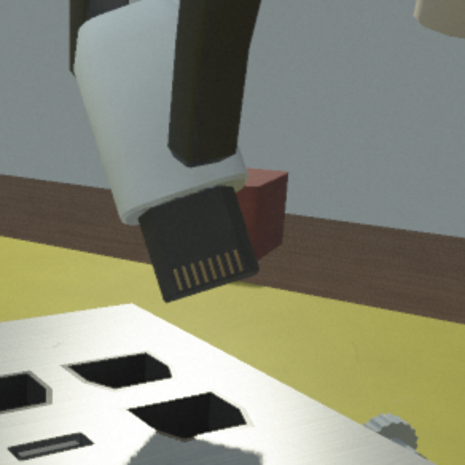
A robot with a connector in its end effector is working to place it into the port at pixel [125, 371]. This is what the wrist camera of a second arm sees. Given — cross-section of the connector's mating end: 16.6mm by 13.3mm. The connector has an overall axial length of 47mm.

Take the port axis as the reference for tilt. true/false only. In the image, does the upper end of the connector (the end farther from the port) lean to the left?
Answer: true
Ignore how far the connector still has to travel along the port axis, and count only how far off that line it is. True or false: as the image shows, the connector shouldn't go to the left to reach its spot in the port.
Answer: False
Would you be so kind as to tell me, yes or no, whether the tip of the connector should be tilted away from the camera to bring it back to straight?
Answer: Yes
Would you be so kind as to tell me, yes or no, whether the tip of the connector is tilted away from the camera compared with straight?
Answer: No
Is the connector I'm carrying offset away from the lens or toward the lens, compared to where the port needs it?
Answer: It's offset toward the lens.
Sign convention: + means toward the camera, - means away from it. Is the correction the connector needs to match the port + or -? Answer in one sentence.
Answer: The correction is -.
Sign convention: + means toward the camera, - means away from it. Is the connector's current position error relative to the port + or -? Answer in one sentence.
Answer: The error is +.
